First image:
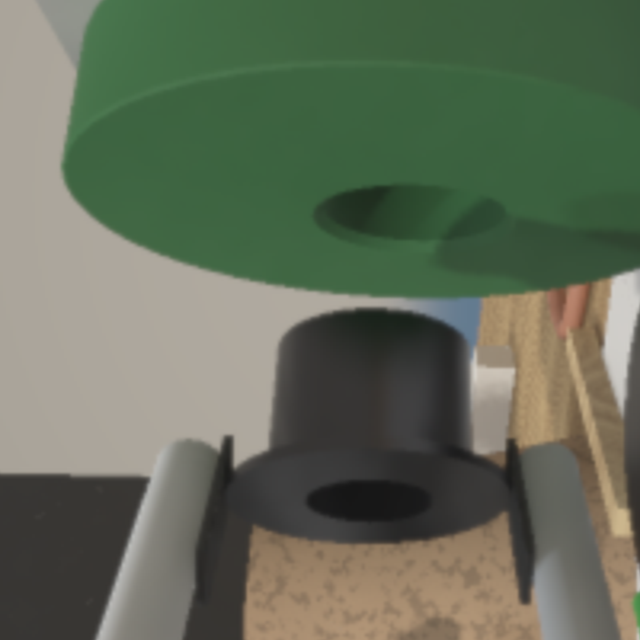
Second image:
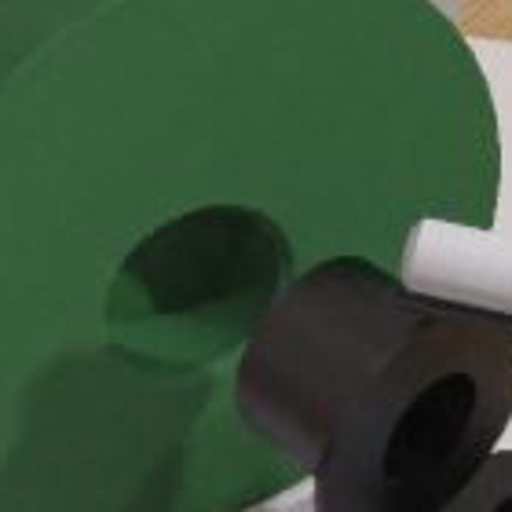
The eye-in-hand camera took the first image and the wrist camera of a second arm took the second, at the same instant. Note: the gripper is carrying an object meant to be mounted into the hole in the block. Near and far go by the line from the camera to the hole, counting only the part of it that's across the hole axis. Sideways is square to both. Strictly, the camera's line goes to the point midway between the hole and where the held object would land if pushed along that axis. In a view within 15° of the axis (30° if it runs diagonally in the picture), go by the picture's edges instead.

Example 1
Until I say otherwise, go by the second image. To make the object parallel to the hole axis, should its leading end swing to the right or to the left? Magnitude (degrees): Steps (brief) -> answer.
Leading end at [311, 346]
20 mm back along its center line: [397, 406]
If it were straight, that would be at [373, 414]
The difference has a component of 24.1 px to the right
At about 6.25 px/mm, that's 24.1 / 6.25 = 3.9 mm
Its back end leans asin(3.9 / 20) = 11° that way, so its leading end points to the left
Answer: right, 11 degrees
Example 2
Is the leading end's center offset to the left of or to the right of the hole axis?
right
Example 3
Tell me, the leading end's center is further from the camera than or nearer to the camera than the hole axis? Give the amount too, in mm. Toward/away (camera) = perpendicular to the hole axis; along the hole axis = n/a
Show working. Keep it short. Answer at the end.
The second image: leading end at [311, 346], hole at [198, 300]
The first image: leading end at [374, 354], hole at [414, 221]
Let g be the gap along the axis, d the offset away from the second image's camera, and s the offset to the right in the second image
s ≈ 9.7 mm
In the second image it looks 18.5 mm out along the axis: 0.68 g + 0.73 d - 0.02 s = 18.5
In the first image it looks 24.3 mm out along the axis: 0.94 g - 0.19 d - 0.27 s = 24.3
Solving: g = 28.5 mm, d = -0.9 mm
Answer: nearer, 0.9 mm
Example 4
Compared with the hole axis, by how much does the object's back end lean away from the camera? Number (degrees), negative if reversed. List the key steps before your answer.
Leading end at [311, 346]
20 mm back along its center line: [397, 406]
If it were straight, that would be at [373, 414]
The difference has a component of 12.9 px further from the camera
At about 3.94 px/mm, that's 12.9 / 3.94 = 3.3 mm
Its back end leans asin(3.3 / 20) = 9° that way, so its leading end points nearer to the camera
Answer: 9
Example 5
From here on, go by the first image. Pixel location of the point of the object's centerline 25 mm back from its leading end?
[370, 489]
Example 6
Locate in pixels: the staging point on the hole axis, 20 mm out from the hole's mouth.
[411, 319]
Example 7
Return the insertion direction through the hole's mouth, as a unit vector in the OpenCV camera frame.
[0.01, -0.93, 0.36]
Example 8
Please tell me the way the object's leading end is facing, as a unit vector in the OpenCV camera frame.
[-0.03, -0.81, 0.58]
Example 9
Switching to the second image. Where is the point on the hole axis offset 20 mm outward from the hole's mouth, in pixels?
[248, 359]
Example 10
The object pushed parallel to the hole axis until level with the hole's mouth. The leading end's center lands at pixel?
[235, 263]
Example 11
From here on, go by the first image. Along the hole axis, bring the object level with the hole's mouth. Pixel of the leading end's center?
[382, 207]
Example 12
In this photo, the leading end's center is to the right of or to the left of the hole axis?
left
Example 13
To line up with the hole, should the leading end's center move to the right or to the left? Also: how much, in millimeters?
right, 6.5 mm
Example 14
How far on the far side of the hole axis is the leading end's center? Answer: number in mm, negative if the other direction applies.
-7.3
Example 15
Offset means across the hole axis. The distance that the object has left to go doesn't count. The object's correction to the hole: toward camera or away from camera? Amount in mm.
Away from camera, 7.3 mm.
